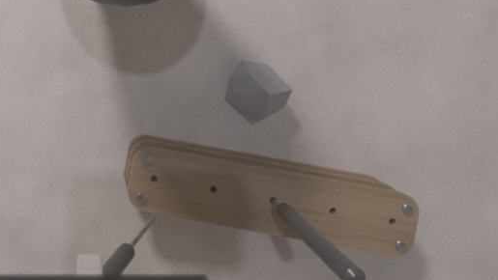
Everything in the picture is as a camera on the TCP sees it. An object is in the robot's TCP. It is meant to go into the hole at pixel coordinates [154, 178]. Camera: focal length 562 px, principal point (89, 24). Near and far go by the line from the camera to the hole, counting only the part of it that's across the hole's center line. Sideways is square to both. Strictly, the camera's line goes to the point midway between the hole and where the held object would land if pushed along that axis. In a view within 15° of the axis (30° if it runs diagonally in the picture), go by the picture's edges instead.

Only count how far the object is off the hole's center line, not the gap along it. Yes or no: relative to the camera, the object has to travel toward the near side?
Yes

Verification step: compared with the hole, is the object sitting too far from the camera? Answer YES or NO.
YES

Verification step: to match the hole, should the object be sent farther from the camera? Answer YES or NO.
NO

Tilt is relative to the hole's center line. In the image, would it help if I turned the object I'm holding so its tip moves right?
No
